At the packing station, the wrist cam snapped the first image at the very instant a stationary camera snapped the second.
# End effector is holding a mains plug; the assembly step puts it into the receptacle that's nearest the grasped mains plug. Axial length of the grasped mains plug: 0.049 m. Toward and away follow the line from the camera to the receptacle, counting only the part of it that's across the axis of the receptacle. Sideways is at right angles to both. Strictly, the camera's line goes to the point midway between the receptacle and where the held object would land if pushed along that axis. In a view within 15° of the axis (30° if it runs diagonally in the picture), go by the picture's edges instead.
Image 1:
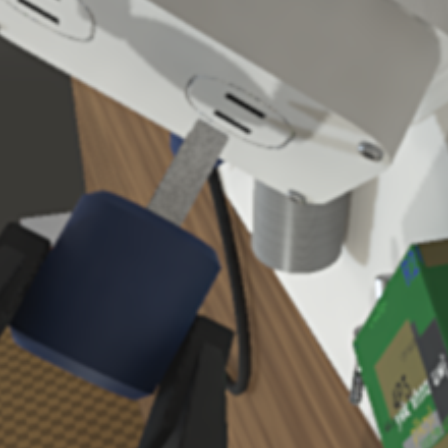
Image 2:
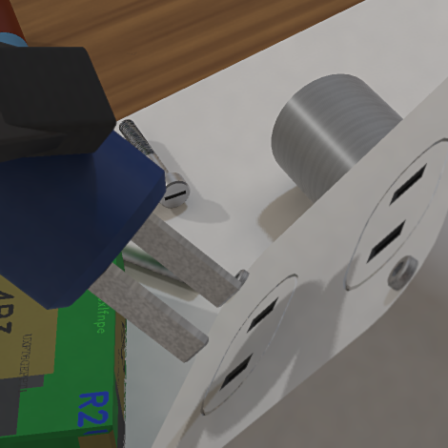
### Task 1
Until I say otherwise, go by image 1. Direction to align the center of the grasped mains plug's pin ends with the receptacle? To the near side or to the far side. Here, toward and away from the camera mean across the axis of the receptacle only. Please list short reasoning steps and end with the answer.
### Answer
Image 1: tip at [209, 133], receptacle at [238, 114]
Image 2: tip at [215, 323], receptacle at [249, 343]
Let g be the gap along the axis, d the offset away from image 1's camera, and s the offset to the right in image 1
s ≈ -3.1 mm
In image 1 it looks 5.7 mm out along the axis: 0.95 g + 0.31 d = 5.7
In image 2 it looks 0.5 mm across the axis (down is positive): -0.72 d + 0.69 s = 0.5
Solving: g = 7.2 mm, d = -3.7 mm
Answer: Far side

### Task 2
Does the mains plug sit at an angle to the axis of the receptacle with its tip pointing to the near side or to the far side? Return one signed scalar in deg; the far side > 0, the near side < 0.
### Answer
-3

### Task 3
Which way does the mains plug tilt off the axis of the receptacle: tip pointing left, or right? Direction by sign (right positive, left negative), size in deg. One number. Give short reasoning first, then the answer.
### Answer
Tip at [209, 133]
30 mm back along its center line: [128, 277]
If it were straight, that would be at [131, 278]
The difference has a component of 2.8 px left
At about 5.84 px/mm, that's 2.8 / 5.84 = 0.5 mm
Its tail end leans asin(0.5 / 30) = 1° that way, so its tip points right
Answer: 1
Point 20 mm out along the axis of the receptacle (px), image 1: [190, 205]
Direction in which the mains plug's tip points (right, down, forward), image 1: [0.44, -0.88, 0.16]
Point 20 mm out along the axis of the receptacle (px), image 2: [145, 270]
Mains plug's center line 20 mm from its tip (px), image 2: [110, 242]
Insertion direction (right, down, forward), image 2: [0.77, 0.59, 0.25]
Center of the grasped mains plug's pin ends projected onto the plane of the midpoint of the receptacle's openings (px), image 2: [253, 349]
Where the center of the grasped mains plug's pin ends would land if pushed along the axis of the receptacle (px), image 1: [226, 100]

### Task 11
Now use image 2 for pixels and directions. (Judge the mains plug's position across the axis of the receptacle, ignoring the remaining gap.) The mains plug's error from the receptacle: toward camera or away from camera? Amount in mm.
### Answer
Toward camera, 4.9 mm.

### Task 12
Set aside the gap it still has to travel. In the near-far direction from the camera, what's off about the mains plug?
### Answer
It's too near the camera.
